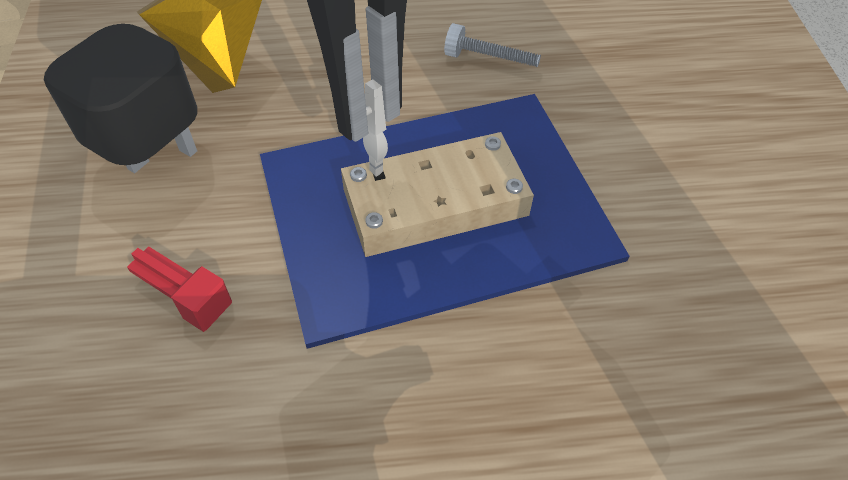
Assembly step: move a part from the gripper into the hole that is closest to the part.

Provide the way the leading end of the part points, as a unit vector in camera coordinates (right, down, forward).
[-0.03, 0.62, 0.79]
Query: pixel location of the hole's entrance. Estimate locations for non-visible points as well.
(379, 175)
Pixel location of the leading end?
(376, 174)
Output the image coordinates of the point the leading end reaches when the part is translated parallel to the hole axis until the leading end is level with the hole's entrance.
(376, 174)
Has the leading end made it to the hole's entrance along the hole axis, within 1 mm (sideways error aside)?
Yes
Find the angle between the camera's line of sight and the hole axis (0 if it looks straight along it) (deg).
41°
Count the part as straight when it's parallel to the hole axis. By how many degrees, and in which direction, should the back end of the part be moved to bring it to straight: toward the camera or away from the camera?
3°, toward the camera
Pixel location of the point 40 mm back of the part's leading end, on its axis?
(373, 90)
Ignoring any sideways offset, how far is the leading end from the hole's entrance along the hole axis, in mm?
0.2 mm
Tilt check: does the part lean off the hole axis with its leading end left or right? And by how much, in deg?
Left, 1°
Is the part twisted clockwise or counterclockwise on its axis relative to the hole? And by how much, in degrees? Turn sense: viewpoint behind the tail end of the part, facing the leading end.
Unclear from this view: somewhere between 4° clockwise and 29° counterclockwise. A closer look or another angle would help.
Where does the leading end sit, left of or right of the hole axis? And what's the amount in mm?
Left, 1.0 mm
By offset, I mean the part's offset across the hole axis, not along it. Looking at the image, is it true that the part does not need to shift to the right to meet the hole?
No
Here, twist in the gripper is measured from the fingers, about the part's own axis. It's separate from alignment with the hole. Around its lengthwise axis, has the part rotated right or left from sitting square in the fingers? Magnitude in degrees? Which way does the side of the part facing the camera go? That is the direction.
Unclear from this view: somewhere between 10° left and 23° right. A closer look or another angle would help.
